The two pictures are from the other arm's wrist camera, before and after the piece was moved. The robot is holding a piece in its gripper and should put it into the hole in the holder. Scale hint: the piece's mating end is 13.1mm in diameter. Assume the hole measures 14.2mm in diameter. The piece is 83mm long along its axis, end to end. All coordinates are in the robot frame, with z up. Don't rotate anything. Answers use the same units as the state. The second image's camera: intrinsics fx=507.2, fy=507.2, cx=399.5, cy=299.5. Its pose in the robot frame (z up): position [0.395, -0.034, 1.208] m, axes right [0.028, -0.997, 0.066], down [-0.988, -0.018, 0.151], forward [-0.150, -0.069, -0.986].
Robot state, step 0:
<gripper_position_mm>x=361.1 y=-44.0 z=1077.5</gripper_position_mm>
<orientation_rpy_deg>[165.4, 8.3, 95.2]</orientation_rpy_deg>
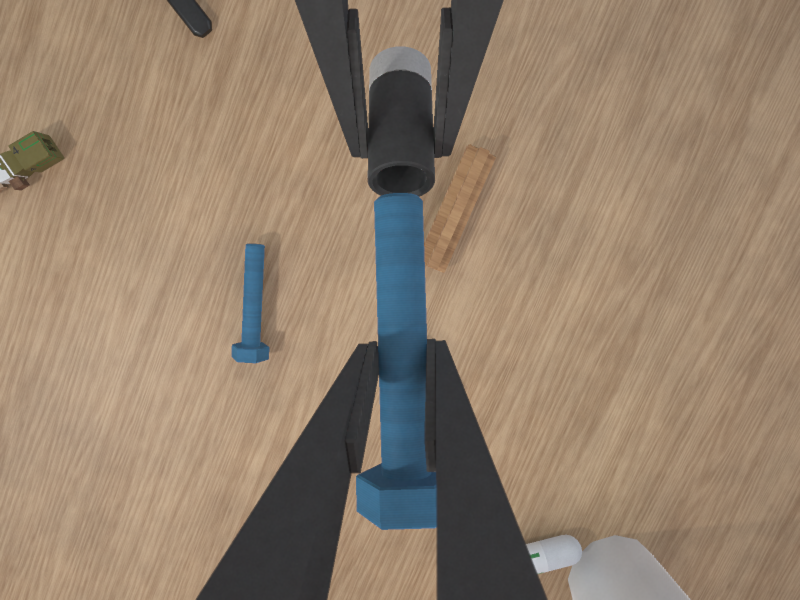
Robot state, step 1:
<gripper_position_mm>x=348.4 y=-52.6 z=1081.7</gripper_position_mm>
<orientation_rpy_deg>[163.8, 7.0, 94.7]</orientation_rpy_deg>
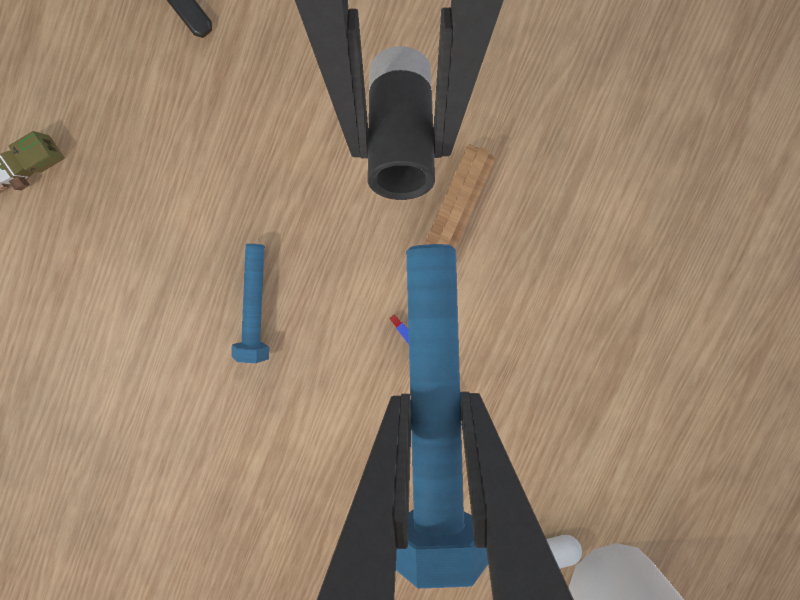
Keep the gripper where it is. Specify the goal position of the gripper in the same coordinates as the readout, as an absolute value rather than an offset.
x=348.4 y=-52.6 z=1081.7
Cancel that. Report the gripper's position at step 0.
x=361.1 y=-44.0 z=1077.5
